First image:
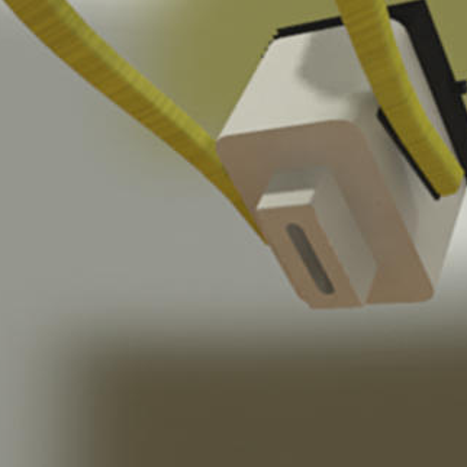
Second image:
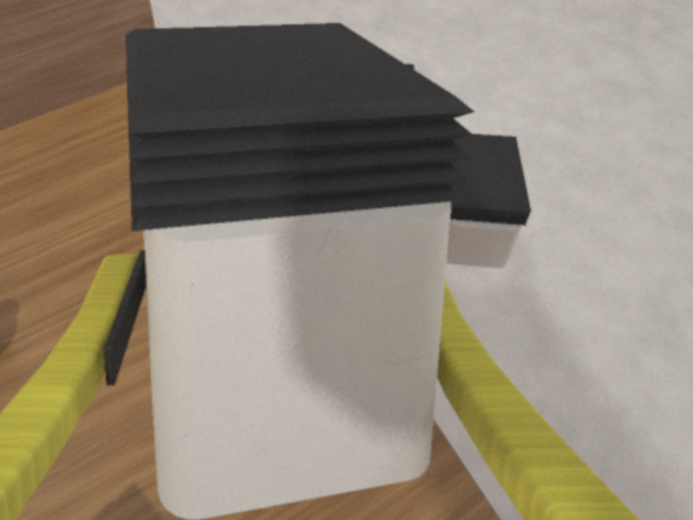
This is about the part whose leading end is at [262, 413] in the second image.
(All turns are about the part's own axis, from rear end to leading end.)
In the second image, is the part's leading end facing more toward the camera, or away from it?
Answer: away
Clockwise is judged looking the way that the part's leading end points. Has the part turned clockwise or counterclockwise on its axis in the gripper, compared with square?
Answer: counterclockwise
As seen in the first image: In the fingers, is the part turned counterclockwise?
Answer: no
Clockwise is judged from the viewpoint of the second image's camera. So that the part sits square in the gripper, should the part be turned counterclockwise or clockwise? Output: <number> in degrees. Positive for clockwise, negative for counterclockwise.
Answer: 12
